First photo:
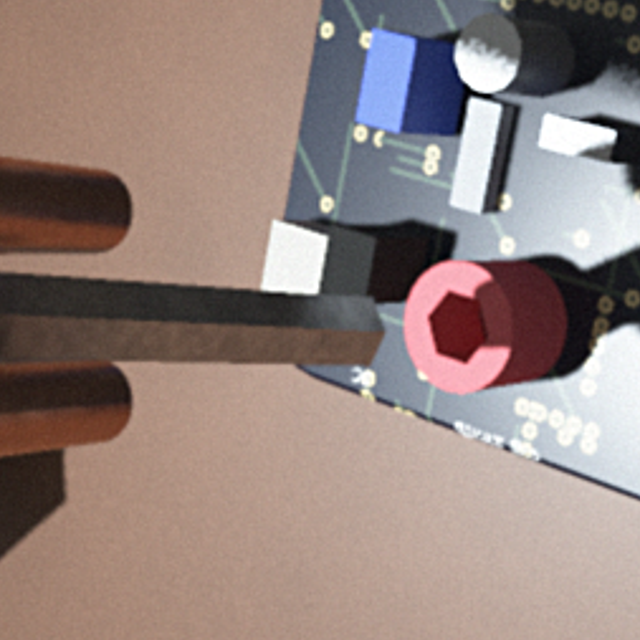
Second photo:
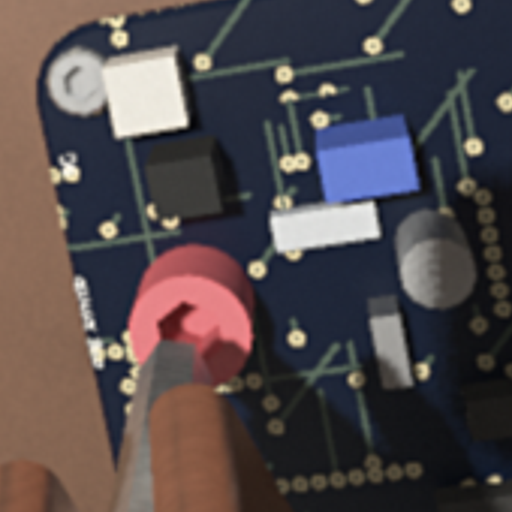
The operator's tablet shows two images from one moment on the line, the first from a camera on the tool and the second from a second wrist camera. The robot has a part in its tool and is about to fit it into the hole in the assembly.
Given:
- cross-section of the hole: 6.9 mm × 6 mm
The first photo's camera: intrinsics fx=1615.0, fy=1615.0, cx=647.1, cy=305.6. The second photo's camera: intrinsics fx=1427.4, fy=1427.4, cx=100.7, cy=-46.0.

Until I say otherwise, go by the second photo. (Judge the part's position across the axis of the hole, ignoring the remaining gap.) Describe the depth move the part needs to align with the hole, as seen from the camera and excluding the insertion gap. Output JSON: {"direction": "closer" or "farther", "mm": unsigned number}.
{"direction": "farther", "mm": 1.3}
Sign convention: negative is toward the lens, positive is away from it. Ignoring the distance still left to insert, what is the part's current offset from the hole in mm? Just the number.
-1.3
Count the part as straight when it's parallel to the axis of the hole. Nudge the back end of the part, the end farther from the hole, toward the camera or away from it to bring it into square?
Away from it
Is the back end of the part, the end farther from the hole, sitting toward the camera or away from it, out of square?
Toward the camera
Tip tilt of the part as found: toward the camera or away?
As found, the tip is tilted 6° away from the camera.
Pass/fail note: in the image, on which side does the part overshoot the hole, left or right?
Left
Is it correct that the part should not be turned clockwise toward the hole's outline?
No
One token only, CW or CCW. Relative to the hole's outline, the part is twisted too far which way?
CCW
